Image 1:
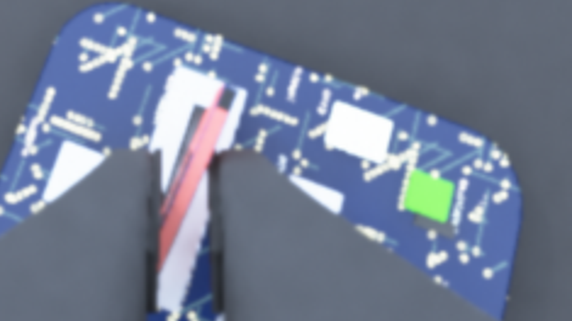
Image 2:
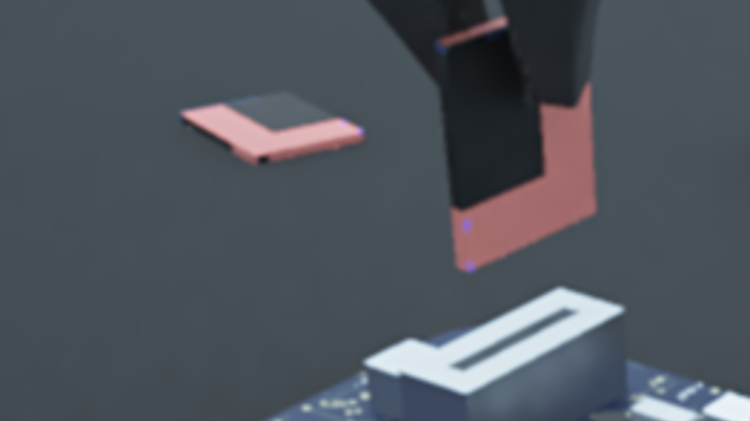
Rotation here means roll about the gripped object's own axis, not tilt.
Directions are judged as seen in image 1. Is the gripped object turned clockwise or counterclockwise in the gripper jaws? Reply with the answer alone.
clockwise

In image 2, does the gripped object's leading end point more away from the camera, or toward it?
away

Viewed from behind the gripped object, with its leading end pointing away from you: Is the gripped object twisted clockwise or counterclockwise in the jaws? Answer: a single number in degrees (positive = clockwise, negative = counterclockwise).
25.8
